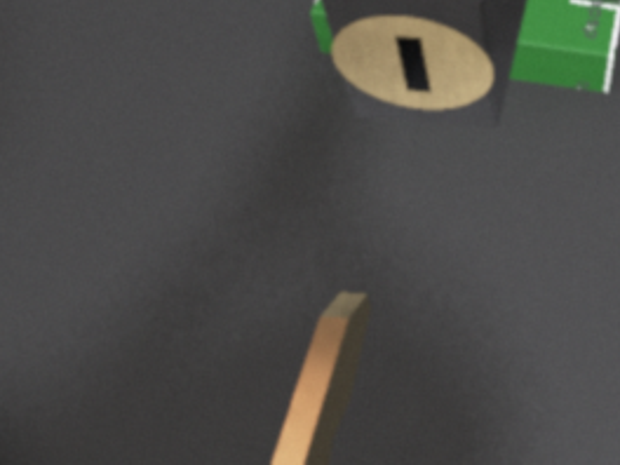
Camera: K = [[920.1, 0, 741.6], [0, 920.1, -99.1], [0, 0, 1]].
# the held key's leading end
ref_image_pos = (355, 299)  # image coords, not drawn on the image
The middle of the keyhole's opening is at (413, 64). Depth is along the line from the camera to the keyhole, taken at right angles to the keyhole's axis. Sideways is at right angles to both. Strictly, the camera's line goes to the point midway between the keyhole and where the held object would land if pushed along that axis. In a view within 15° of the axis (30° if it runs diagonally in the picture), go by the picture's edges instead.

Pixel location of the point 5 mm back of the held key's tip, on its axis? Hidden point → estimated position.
(335, 366)
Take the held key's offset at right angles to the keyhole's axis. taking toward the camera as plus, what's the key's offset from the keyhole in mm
-5 mm
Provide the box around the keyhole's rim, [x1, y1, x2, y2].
[394, 35, 431, 92]
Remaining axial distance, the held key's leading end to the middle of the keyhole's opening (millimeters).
19 mm
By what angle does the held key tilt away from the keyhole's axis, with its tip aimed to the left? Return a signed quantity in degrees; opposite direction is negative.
0
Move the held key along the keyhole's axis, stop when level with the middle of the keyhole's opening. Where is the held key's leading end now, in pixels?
(420, 94)
